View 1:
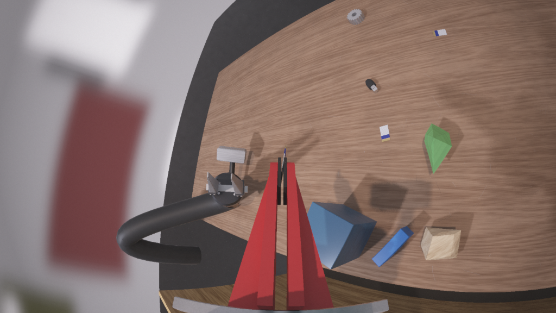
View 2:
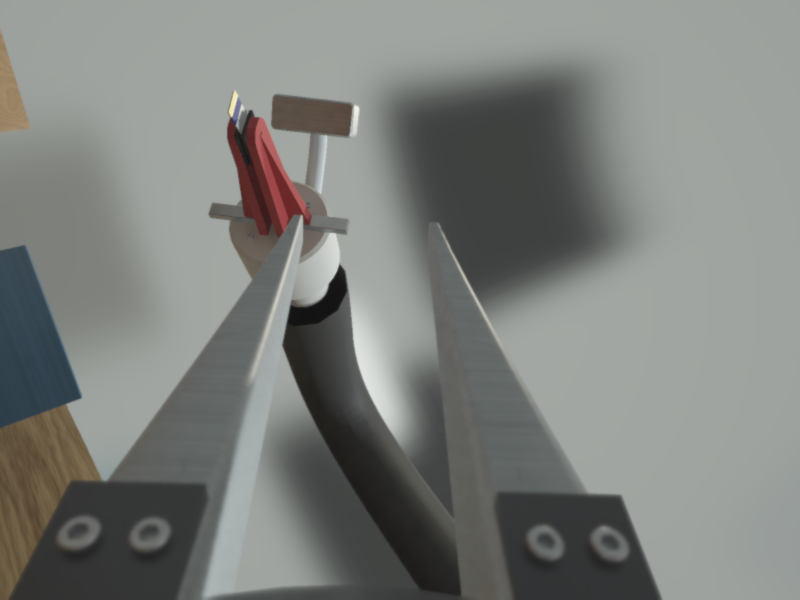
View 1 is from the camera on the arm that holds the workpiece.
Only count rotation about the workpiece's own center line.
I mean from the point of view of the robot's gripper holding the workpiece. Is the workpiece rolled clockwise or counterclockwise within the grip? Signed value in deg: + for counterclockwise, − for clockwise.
-2
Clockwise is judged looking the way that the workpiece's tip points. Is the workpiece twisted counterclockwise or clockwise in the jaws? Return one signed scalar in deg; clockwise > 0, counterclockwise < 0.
2
